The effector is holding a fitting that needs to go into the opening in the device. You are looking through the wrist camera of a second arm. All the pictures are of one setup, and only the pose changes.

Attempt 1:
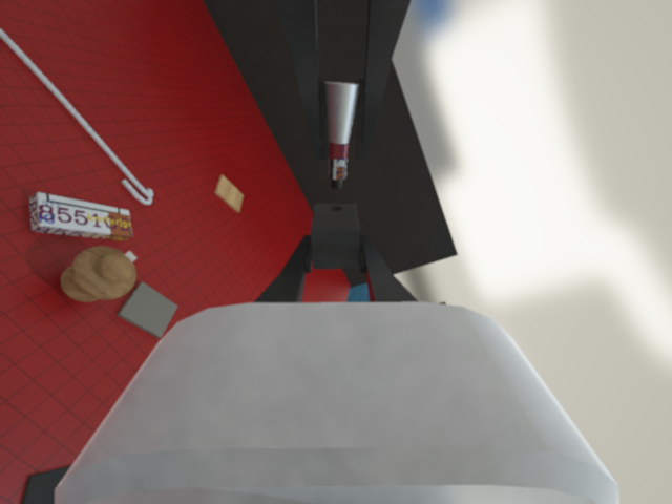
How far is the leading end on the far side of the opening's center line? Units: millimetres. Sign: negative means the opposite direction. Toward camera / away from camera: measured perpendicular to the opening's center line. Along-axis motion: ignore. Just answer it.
-0.1
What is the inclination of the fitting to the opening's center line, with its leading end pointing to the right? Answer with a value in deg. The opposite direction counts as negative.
-3
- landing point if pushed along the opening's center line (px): (336, 208)

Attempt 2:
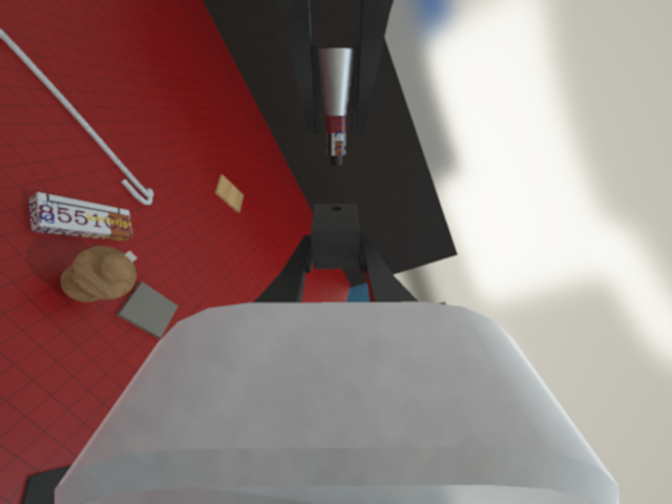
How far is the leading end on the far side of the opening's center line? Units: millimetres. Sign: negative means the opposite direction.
0.0
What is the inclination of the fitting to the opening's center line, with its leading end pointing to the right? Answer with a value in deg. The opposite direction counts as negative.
0
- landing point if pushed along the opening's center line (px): (336, 208)
